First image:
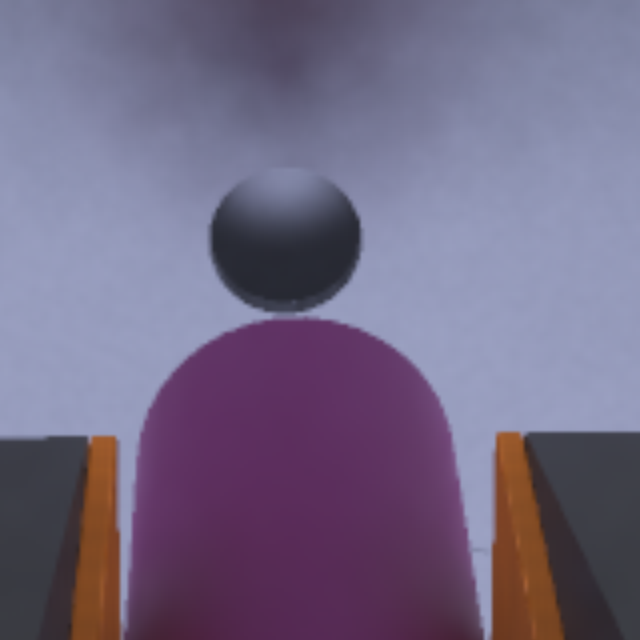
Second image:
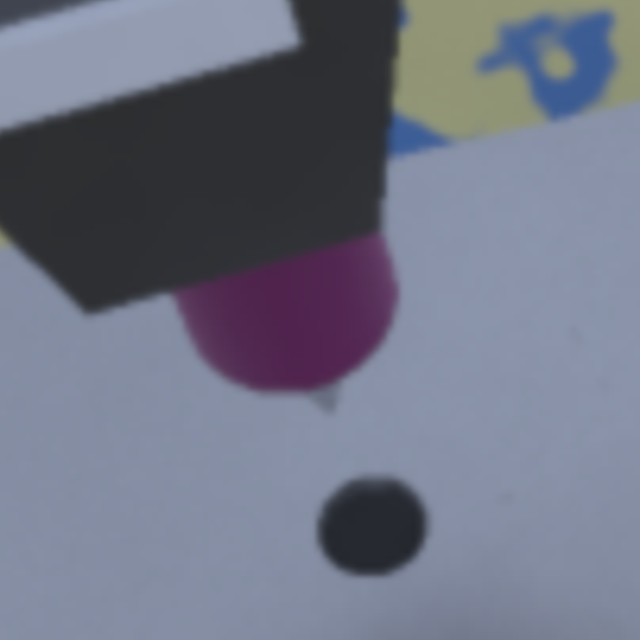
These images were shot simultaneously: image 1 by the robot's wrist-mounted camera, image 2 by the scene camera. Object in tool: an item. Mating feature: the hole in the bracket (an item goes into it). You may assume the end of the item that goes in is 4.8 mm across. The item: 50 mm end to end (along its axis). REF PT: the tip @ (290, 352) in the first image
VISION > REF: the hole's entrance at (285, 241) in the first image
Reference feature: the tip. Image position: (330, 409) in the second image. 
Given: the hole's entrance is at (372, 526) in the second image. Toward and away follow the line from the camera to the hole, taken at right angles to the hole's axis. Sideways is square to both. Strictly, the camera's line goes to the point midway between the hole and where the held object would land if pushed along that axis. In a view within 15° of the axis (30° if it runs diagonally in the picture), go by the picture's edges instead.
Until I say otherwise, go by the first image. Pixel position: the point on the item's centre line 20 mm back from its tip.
(297, 516)
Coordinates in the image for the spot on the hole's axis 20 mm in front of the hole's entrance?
(291, 376)
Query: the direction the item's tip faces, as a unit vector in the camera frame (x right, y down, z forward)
[0.03, -0.39, 0.92]
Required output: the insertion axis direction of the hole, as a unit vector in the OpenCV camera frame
[0.03, -0.39, 0.92]
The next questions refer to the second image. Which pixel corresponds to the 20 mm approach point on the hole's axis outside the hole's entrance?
(322, 385)
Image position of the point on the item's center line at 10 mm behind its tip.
(303, 333)
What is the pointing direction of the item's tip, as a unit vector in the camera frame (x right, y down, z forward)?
[0.02, 0.37, 0.93]
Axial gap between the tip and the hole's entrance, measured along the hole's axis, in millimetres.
17 mm
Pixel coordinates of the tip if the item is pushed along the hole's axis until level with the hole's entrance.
(372, 526)
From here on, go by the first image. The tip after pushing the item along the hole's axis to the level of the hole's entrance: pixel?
(285, 241)
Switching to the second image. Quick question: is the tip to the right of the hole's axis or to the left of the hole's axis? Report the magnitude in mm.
0 mm
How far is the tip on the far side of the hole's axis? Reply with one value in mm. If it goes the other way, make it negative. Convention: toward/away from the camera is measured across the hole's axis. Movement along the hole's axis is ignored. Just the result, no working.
0
